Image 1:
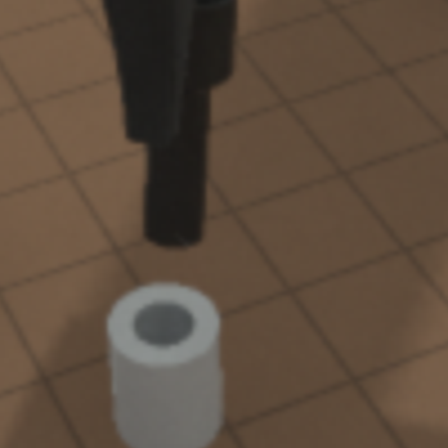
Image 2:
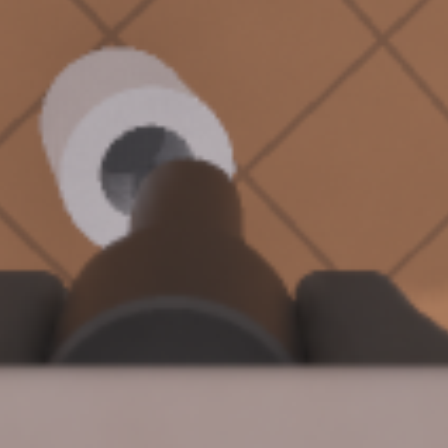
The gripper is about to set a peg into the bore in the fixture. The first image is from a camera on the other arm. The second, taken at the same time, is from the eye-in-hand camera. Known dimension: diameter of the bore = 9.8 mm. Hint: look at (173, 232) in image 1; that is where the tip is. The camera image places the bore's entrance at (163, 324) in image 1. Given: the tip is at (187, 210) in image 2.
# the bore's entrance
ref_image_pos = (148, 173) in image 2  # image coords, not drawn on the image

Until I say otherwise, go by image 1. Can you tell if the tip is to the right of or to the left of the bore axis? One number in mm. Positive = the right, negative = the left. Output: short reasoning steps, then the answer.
Tip at (173, 232), bore at (163, 324)
Gap along the axis ≈ 20.5 mm
Pushed straight in, it lands at (178, 326)
Its miss has a component of 14.6 px to the right
Scale that way ≈ 6.32 px/mm
Offset = 14.6 / 6.32 = 2.3 mm
So: 2.3
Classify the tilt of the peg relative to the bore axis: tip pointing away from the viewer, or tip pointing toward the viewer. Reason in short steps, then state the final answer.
If it were straight, the peg would be seen about 47° from end-on
It's seen about 58° from end-on
Its tail end leans 58 - 47 = 11° away from the viewer, so its tip points toward the viewer
So: Toward
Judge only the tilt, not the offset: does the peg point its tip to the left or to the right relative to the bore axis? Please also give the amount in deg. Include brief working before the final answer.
Tip at (173, 232)
10 mm back along its center line: (176, 174)
If it were straight, that would be at (171, 183)
The difference has a component of 5.3 px to the right
At about 6.75 px/mm, that's 5.3 / 6.75 = 0.8 mm
Its tail end leans asin(0.8 / 10) = 5° that way, so its tip points to the left
So: 5° left
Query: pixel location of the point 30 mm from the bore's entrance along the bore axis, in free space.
(155, 182)
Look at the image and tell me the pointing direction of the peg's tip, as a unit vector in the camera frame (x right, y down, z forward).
[-0.03, 0.89, 0.45]
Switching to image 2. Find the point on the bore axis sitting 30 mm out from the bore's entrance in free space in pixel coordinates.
(212, 276)
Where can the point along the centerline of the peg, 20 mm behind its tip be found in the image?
(181, 295)
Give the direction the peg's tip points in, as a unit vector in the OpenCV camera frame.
[0.00, -0.16, 0.99]
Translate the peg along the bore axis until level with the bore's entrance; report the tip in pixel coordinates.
(147, 149)
